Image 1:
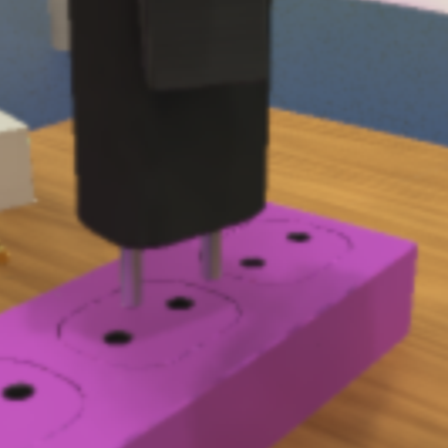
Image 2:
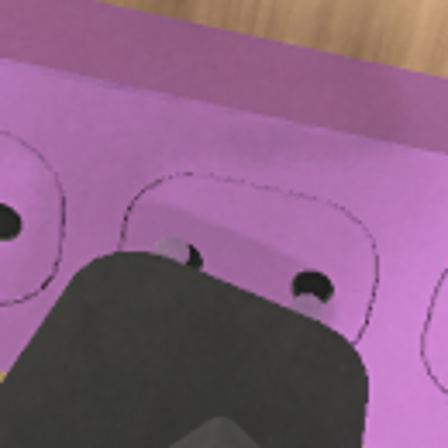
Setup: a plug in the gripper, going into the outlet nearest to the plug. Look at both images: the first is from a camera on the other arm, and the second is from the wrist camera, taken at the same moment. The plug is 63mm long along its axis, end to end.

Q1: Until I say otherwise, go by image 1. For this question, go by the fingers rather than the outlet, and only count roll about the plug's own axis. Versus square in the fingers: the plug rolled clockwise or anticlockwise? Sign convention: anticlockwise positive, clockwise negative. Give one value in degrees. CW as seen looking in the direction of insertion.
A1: 27.1
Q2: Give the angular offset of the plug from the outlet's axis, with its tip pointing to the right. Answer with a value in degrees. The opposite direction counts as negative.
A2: -1.5
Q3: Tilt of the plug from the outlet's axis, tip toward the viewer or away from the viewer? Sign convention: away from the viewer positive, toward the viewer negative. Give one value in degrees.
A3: 1.1
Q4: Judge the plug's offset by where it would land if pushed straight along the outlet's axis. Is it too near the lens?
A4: Yes
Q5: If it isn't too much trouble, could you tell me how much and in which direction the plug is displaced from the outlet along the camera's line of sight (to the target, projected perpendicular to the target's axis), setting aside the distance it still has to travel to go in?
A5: 4 mm toward the camera
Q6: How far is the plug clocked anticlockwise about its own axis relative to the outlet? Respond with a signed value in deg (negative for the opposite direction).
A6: -12.8
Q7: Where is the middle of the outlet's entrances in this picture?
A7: [149, 320]
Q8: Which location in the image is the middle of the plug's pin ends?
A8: [172, 290]
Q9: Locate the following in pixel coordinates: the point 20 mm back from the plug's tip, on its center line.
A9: [173, 194]
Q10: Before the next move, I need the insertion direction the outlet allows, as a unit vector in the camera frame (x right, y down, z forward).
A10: [0.08, 0.91, 0.40]
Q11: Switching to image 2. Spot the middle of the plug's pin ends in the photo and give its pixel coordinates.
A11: [241, 277]
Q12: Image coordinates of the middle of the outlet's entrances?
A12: [246, 274]
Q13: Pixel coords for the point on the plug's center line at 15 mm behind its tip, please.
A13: [211, 358]
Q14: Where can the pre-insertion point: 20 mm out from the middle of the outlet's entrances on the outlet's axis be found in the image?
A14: [209, 380]
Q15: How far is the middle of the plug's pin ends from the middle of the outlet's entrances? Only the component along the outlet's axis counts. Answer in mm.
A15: 9 mm
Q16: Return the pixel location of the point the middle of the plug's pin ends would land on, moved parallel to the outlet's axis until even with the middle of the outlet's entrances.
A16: [256, 237]
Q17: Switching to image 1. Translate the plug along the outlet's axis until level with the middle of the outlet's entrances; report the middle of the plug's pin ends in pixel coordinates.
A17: [173, 330]
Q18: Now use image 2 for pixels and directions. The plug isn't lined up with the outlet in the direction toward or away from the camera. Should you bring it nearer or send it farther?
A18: Farther
